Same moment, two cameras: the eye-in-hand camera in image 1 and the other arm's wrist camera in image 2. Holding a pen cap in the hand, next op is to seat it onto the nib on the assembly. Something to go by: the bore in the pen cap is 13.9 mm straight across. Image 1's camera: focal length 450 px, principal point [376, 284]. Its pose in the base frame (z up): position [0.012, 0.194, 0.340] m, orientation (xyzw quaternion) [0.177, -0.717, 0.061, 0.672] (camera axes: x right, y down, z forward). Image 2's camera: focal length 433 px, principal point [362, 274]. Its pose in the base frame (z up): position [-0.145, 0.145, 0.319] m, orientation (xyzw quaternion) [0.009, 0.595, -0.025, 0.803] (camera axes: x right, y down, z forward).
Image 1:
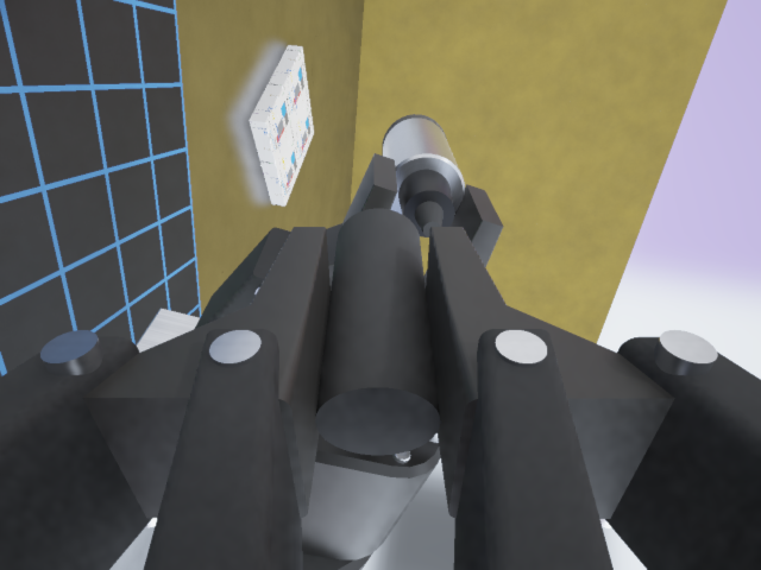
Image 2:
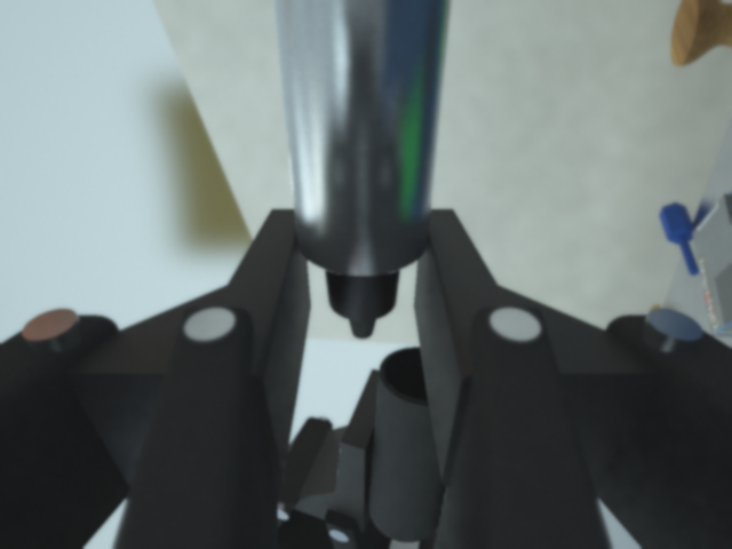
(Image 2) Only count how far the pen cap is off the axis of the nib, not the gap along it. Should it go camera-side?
No.

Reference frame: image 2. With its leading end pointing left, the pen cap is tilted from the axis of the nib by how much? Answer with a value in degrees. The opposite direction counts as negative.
-2

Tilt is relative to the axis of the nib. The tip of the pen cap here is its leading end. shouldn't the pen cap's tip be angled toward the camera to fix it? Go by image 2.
yes
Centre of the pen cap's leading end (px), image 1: [378, 243]
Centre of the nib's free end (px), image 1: [432, 229]
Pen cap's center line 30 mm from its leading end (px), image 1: [378, 369]
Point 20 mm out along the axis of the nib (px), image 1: [443, 284]
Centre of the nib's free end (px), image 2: [362, 331]
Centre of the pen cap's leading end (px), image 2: [422, 372]
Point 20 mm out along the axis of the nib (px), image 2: [362, 404]
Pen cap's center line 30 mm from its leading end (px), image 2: [407, 481]
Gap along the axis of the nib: 0.0077 m
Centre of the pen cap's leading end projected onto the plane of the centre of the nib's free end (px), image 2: [425, 341]
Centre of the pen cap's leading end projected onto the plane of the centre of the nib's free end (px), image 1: [378, 225]

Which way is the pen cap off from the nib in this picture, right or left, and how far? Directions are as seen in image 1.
Left, 10.8 mm

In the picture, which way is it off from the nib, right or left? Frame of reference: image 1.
left

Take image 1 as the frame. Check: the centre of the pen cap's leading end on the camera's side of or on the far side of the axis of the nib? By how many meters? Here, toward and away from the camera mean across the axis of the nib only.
Camera's side, 0.0026 m

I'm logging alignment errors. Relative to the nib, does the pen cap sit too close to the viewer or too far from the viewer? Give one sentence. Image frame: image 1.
It sits too close to the viewer.
